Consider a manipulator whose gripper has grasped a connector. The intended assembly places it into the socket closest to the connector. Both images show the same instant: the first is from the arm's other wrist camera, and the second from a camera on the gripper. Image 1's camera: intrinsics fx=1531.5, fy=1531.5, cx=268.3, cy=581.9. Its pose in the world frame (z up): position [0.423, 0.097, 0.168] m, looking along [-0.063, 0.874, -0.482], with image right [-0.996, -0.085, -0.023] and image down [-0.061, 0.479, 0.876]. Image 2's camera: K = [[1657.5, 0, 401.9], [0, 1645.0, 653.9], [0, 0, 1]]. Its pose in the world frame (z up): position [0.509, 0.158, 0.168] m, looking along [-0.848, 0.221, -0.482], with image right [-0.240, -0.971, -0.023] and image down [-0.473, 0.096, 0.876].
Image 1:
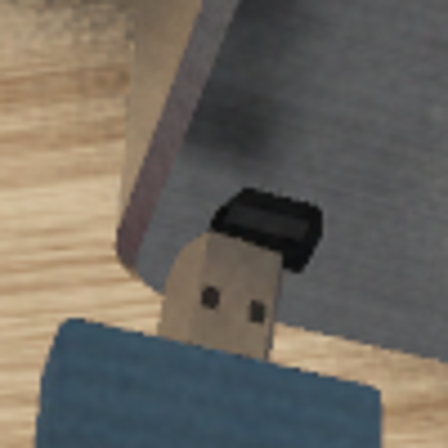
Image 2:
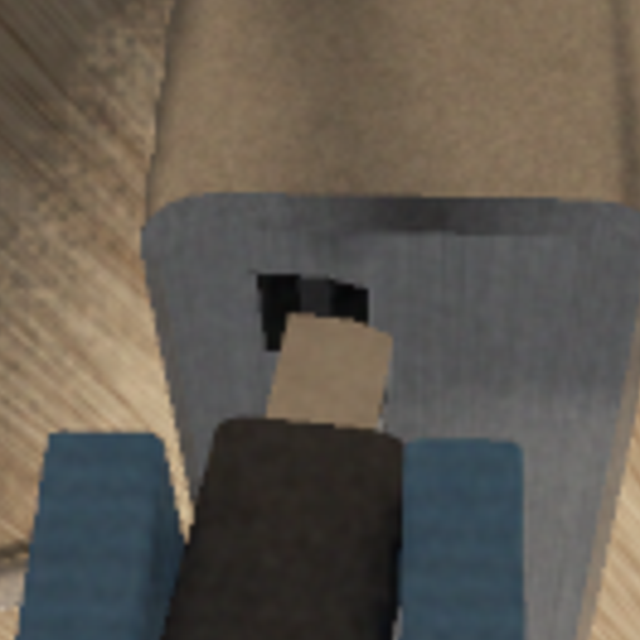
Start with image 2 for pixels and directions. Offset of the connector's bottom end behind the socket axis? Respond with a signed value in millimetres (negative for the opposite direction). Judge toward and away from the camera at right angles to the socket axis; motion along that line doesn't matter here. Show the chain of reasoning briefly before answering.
Image 2: tip at (343, 357), socket at (314, 314)
Image 1: tip at (231, 266), socket at (266, 229)
Let g be the gap along the axis, d the offset away from image 2's camera, and s the offset to the right in image 2
s ≈ 2.3 mm
In image 2 it looks 2.8 mm out along the axis: 0.76 g + 0.65 d - 0.01 s = 2.8
In image 1 it looks -2.6 mm across the axis (right is positive): 0.93 d + 0.37 s = -2.6
Solving: g = 6.9 mm, d = -3.7 mm
=> -3.7
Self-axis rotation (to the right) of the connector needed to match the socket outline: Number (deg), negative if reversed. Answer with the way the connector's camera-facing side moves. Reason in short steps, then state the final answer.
Across its tip, its midline runs from (292, 351) to (393, 362)
Matched to the socket, that would run from (292, 351) to (393, 362)
So it's rolled about 0°
=> 0
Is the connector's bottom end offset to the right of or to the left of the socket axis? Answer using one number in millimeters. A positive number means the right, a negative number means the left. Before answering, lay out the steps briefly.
Tip at (343, 357), socket at (314, 314)
Gap along the axis ≈ 6.8 mm
Pushed straight in, it lands at (346, 284)
Its miss has a component of 30.5 px to the right
Scale that way ≈ 13.48 px/mm
Offset = 30.5 / 13.48 = 2.3 mm
=> 2.3
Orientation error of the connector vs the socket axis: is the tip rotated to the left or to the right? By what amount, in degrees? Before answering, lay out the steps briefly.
Tip at (343, 357)
20 mm back along its center line: (296, 578)
If it were straight, that would be at (330, 595)
The difference has a component of 35.5 px to the left
At about 15.38 px/mm, that's 35.5 / 15.38 = 2.3 mm
Its back end leans asin(2.3 / 20) = 7° that way, so its tip points to the right
=> Right, 7°
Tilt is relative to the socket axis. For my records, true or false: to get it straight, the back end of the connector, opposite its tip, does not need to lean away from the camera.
False
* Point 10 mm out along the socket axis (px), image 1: (263, 330)
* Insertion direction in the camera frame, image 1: [0.02, -0.88, 0.48]
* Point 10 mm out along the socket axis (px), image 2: (307, 421)
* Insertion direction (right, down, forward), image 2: [0.02, -0.88, 0.48]
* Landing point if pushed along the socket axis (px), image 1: (234, 197)
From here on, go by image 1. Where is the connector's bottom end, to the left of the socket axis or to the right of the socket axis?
Left
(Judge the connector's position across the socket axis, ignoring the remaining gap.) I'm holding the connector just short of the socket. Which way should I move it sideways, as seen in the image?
Right.
